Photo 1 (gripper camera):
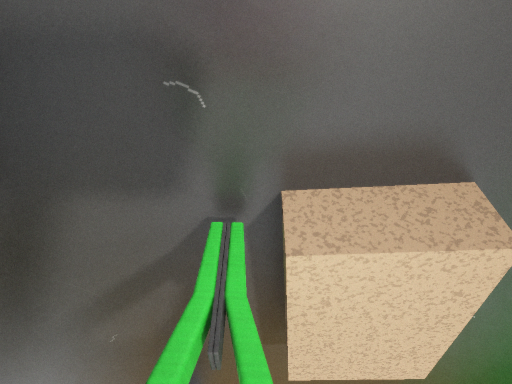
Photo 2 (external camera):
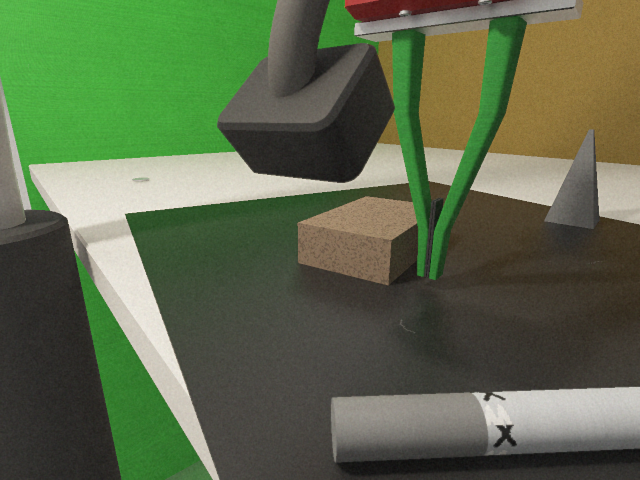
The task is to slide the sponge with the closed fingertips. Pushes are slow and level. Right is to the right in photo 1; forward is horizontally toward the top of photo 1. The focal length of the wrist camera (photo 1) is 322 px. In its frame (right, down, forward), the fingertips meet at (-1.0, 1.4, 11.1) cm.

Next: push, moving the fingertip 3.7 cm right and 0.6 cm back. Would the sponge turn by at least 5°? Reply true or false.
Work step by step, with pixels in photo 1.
The push goes from (227, 232) to (334, 243).
In photo 1, it goes mostly right.
The center of mass is at (364, 299). Projected to the push's height, it's at (360, 285).
The push's line passes above the center of mass.
Pushing right, above the center of mass, turns it clockwise.
Answer: true
